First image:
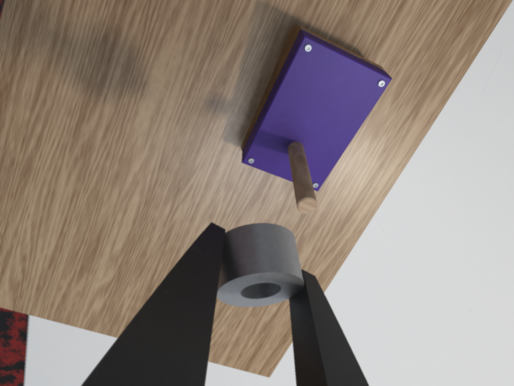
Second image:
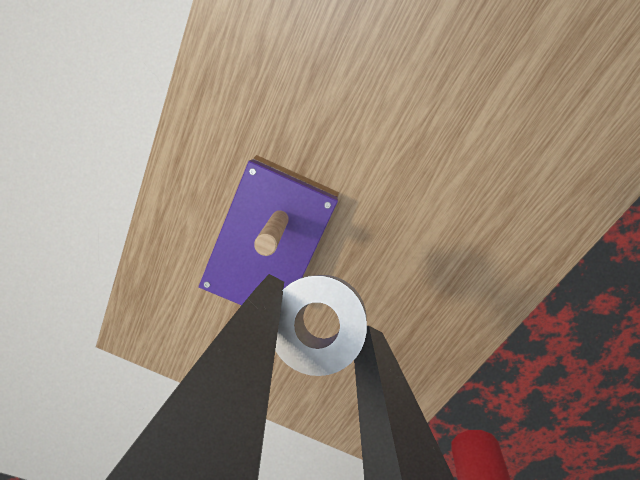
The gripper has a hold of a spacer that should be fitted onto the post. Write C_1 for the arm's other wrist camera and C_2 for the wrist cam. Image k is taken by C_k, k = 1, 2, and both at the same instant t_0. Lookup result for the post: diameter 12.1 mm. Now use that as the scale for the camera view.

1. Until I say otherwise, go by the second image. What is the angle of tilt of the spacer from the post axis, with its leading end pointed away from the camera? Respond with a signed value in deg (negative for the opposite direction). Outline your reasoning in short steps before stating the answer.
If it were straight, the spacer would be seen about 25° from end-on
It's seen about 9° from end-on
Its rear end leans 25 - 9 = 16° nearer to the camera, so its leading end points further from the camera
Answer: 16
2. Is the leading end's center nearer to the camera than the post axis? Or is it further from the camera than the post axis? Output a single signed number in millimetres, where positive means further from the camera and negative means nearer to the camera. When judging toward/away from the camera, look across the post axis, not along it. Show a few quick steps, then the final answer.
The second image: leading end at (323, 318), post at (265, 245)
The first image: leading end at (254, 244), post at (307, 206)
Let g be the gap along the axis, d the offset away from the second image's camera, and s the offset to the right in the second image
s ≈ 34.3 mm
In the second image it looks 15.2 mm out along the axis: 0.3 g + 0.92 d - 0.25 s = 15.2
In the first image it looks 12.1 mm out along the axis: 0.62 g - 0.7 d - 0.36 s = 12.1
Solving: g = 50.1 mm, d = 9.5 mm
Answer: 9.5
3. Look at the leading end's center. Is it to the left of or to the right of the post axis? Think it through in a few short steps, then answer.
Leading end at (323, 318), post at (265, 245)
Gap along the axis ≈ 50.3 mm
Pushed straight on, it lands at (323, 277)
Its miss has a component of 64.4 px to the right
Scale that way ≈ 1.88 px/mm
Offset = 64.4 / 1.88 = 34.3 mm
Answer: right
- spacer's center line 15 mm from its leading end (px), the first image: (258, 275)
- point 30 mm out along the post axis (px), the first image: (314, 241)
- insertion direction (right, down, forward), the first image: [-0.01, -0.58, 0.82]
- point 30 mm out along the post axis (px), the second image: (255, 262)
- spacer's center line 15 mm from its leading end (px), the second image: (319, 322)
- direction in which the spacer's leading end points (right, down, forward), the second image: [0.12, 0.07, 0.99]
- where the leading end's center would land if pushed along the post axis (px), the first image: (254, 181)
